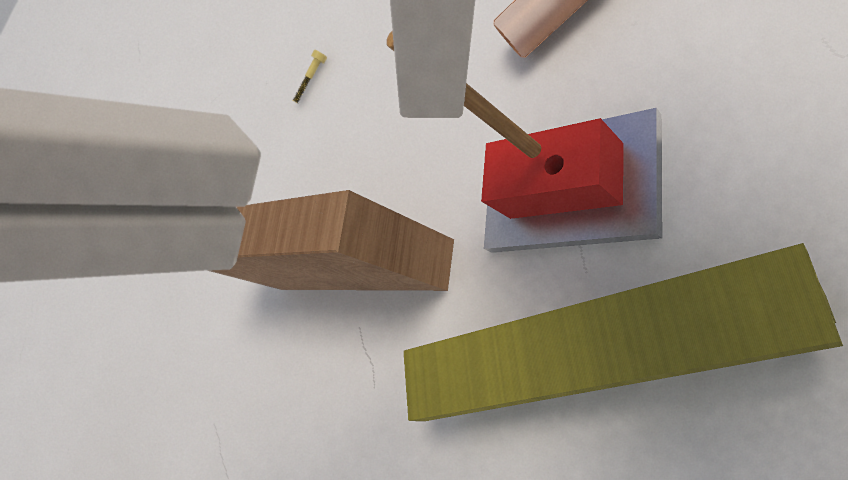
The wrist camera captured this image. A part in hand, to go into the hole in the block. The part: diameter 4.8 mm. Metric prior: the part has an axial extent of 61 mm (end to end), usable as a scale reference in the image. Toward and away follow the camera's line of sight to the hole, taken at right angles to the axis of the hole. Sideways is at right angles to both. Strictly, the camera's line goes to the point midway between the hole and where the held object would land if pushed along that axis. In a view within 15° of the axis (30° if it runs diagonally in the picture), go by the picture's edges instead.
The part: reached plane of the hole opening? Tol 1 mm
No
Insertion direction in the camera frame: [0.61, 0.27, 0.74]
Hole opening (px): (553, 164)
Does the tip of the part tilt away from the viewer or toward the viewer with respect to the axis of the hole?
Toward
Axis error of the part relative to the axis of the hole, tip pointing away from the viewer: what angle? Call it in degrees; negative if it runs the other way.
-2
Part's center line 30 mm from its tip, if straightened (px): (478, 105)
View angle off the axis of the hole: 35°
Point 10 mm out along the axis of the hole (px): (537, 151)
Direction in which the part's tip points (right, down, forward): [0.63, 0.29, 0.72]
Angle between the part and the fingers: 39°
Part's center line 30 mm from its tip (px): (475, 103)
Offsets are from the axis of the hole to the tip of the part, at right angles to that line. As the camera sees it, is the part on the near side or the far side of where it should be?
the far side
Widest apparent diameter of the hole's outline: 21 px
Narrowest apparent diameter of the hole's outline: 17 px
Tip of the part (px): (534, 150)
